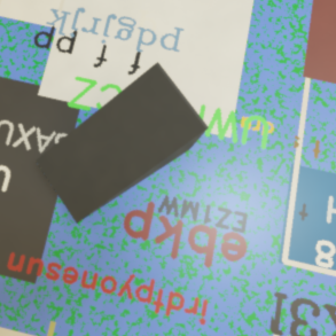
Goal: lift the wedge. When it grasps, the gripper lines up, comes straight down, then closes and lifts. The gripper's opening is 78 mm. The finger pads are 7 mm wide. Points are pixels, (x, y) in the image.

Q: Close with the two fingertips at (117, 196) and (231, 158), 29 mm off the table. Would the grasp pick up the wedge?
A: No.
